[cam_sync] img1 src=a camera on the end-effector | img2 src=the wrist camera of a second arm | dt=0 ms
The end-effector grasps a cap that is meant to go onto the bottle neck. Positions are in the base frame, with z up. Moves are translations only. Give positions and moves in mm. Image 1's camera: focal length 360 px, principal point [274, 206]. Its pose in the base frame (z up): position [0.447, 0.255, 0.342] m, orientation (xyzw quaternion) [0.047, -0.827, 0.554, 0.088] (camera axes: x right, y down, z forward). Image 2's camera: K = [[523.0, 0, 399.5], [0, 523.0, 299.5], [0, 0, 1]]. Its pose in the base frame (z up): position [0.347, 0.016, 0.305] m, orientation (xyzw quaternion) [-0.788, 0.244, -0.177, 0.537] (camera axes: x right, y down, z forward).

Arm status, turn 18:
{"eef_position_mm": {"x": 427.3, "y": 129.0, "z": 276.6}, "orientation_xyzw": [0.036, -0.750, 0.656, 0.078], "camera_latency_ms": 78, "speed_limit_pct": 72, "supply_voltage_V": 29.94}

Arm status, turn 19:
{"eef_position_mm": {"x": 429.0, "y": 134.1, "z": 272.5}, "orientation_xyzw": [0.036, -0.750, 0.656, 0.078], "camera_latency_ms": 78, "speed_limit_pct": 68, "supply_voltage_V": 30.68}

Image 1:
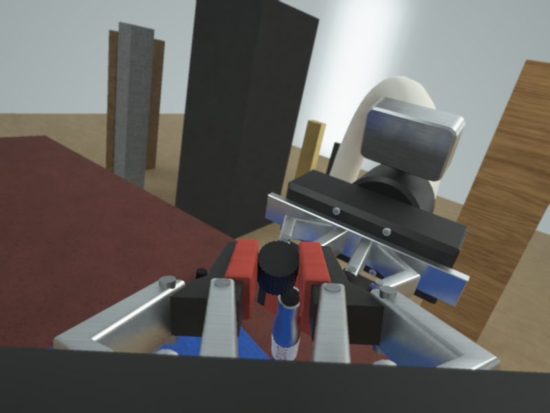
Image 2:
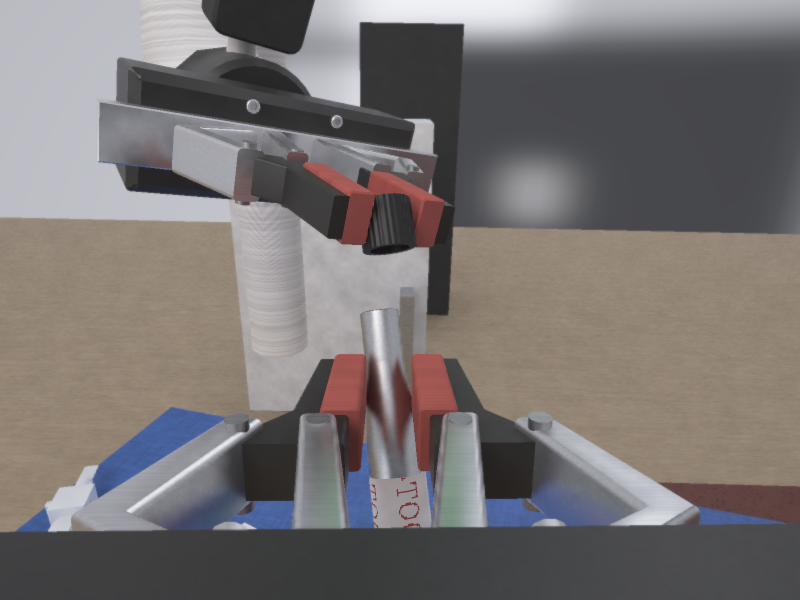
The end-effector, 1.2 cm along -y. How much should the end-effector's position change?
{"x": 0.0, "y": -12.0, "z": 0.0}
